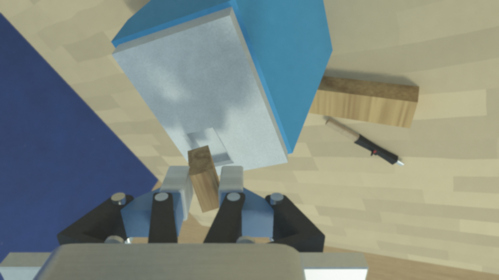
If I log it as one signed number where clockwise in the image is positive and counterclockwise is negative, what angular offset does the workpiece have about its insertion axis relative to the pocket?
8°
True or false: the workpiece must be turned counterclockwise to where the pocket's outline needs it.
True
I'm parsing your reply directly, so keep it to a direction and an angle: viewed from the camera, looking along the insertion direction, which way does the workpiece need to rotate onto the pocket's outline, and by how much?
counterclockwise 8°
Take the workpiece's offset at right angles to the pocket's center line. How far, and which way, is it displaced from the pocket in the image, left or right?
1 mm left
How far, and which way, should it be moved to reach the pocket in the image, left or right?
1 mm right
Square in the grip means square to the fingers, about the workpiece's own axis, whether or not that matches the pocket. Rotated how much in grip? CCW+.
+13°
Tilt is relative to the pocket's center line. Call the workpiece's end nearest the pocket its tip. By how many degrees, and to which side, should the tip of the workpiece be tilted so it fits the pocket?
10° to the right
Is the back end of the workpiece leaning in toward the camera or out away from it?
toward
